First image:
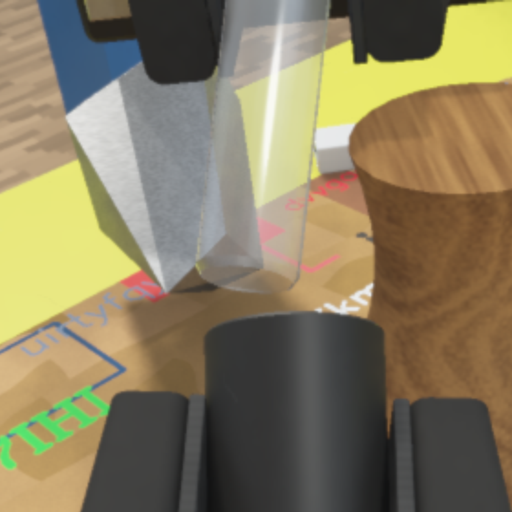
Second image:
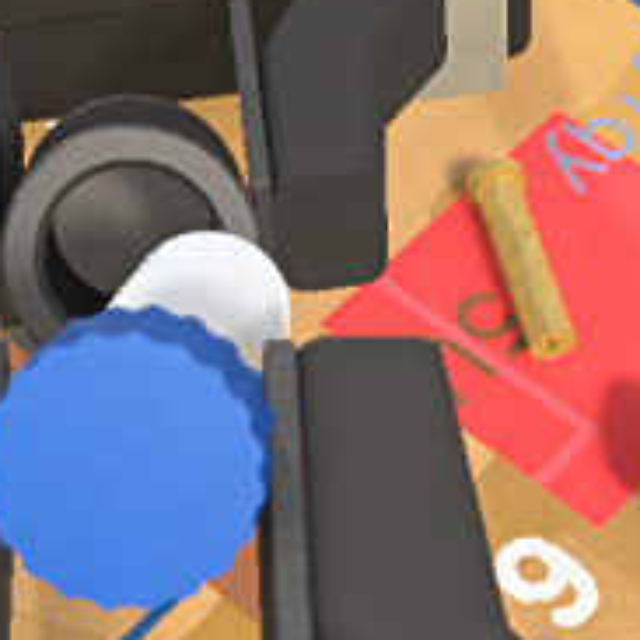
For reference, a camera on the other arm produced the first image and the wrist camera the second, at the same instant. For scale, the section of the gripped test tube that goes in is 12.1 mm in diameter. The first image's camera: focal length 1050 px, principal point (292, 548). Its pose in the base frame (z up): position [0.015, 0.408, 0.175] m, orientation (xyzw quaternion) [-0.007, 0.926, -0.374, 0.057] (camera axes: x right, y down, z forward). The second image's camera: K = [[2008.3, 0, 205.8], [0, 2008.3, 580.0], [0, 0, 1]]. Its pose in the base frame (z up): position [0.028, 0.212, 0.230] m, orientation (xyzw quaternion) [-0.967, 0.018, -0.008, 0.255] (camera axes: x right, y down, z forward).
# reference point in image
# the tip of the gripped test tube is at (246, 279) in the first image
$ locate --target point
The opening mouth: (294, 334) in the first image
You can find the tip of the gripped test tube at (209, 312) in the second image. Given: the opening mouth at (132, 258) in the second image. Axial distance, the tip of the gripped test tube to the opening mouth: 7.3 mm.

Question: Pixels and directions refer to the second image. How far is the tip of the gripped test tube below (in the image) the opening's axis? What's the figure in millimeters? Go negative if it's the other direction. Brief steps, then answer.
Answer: Tip at (209, 312), opening at (132, 258)
Gap along the axis ≈ 7.3 mm
Pushed straight in, it lands at (206, 293)
Its miss has a component of 35.8 px toward the bottom of the picture
Scale that way ≈ 12.96 px/mm
Offset = 35.8 / 12.96 = 2.8 mm
Final answer: +2.8
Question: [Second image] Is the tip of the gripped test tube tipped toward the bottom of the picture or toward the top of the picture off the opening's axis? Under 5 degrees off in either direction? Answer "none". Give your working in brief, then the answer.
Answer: Tip at (209, 312)
30 mm back along its center line: (158, 406)
If it were straight, that would be at (227, 409)
The difference has a component of 2.1 px toward the top of the picture
At about 16.37 px/mm, that's 2.1 / 16.37 = 0.1 mm
Its back end leans asin(0.1 / 30) = 0° that way
Final answer: none
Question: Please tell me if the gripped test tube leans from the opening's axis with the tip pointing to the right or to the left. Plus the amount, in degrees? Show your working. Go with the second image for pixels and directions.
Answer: Tip at (209, 312)
30 mm back along its center line: (158, 406)
If it were straight, that would be at (227, 409)
The difference has a component of 68.7 px to the left
At about 16.79 px/mm, that's 68.7 / 16.79 = 4.1 mm
Its back end leans asin(4.1 / 30) = 8° that way, so its tip points to the right
Final answer: 8 degrees right
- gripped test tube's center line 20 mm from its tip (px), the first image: (265, 109)
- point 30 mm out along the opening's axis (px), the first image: (287, 71)
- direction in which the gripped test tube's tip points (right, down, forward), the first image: [-0.11, 0.99, -0.02]
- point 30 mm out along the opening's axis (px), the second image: (131, 338)
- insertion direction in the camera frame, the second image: [-0.03, -0.32, 0.95]
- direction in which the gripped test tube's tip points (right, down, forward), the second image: [0.10, -0.31, 0.94]
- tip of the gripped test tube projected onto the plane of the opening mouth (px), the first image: (248, 342)
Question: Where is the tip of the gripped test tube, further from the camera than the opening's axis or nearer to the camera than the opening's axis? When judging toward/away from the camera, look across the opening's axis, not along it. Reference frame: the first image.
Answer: further
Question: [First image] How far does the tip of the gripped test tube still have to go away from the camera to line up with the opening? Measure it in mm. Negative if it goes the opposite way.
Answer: -3.6
